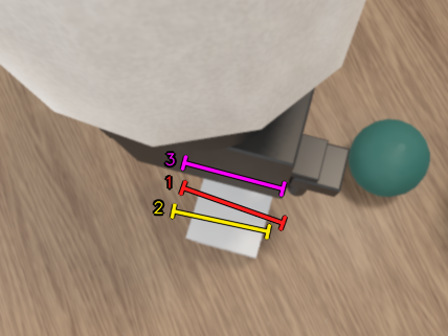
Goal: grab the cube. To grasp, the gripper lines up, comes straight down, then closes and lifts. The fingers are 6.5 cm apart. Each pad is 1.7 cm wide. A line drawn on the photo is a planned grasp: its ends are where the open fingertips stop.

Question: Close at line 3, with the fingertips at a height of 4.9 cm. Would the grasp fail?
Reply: Yes.
